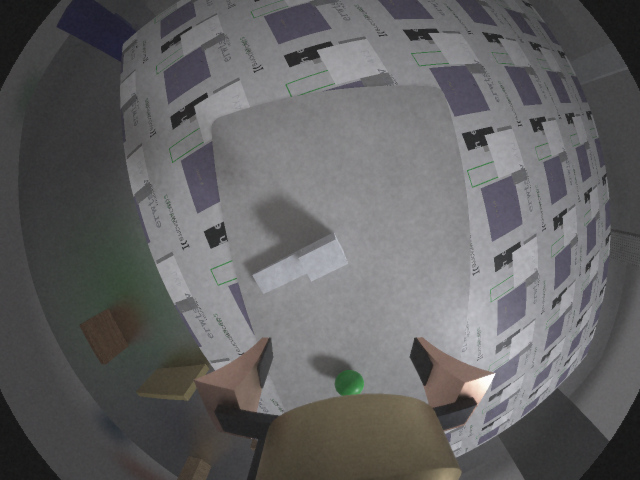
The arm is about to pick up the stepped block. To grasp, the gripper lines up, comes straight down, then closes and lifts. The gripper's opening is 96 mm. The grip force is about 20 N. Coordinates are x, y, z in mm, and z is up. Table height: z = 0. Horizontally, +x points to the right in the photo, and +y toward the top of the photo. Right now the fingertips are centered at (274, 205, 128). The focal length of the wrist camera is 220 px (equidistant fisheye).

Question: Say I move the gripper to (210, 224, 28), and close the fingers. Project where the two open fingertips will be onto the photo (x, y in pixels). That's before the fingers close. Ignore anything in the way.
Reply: (235, 273) and (322, 277)

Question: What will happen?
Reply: A finger hits the stepped block on the way in.
